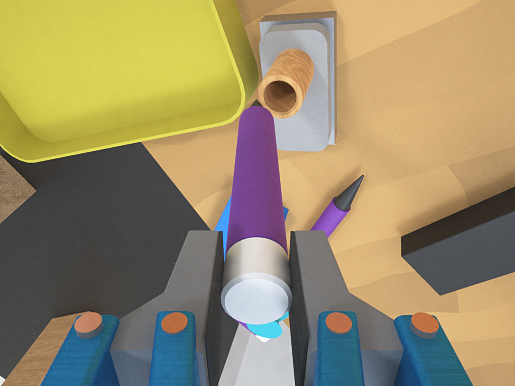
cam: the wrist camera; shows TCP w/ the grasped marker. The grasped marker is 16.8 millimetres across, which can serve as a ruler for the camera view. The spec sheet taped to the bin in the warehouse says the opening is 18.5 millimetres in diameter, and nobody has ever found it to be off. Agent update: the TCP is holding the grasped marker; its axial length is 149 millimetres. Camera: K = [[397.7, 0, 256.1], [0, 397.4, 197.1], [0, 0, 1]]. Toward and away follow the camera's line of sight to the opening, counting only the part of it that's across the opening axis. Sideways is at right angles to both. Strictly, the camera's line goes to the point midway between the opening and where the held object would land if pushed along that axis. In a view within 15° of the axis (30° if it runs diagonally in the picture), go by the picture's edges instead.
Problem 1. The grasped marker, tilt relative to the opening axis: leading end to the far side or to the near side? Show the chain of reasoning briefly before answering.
Leading end at [256, 100]
50 mm back along its center line: [256, 136]
If it were straight, that would be at [228, 148]
The difference has a component of 21.5 px to the near side
At about 1.81 px/mm, that's 21.5 / 1.81 = 11.9 mm
Its back end leans asin(11.9 / 50) = 14° that way, so its leading end points to the far side
=> far side

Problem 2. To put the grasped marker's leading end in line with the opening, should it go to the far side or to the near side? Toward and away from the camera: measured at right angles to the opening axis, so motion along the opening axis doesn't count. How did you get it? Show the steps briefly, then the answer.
Leading end at [256, 100], opening at [279, 97]
Gap along the axis ≈ 0.4 mm
Pushed straight in, it lands at [256, 100]
Its miss has a component of 13.7 px to the far side
Scale that way ≈ 1.65 px/mm
Offset = 13.7 / 1.65 = 8.3 mm
=> near side

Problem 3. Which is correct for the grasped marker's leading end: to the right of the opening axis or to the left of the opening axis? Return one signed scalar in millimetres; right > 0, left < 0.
-10.0

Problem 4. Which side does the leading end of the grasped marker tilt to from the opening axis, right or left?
left

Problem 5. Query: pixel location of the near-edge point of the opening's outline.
[287, 83]

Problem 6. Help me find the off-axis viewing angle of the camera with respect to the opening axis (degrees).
28 degrees

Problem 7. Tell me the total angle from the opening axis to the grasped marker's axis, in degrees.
17 degrees
